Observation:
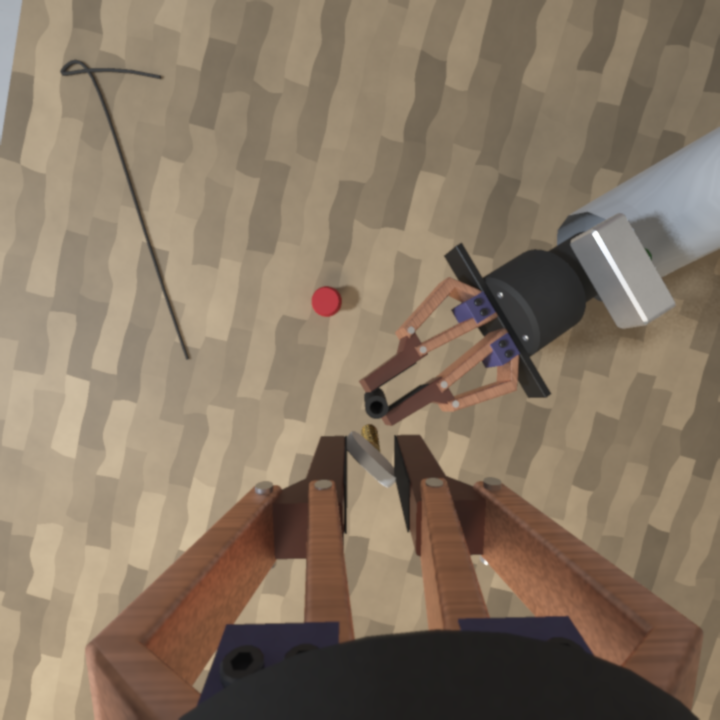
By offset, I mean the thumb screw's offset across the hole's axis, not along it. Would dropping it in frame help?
Yes
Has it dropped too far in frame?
No
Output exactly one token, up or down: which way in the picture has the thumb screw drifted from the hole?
up
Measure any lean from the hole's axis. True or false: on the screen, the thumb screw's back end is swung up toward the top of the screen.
True
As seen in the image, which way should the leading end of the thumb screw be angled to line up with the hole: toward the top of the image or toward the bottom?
top
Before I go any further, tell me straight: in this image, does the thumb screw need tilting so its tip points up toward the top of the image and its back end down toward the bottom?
Yes
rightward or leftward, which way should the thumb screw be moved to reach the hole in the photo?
rightward
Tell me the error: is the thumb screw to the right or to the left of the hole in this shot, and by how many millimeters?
To the left, 6.7 millimeters
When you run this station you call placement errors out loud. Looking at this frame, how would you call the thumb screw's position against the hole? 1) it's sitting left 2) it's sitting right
1
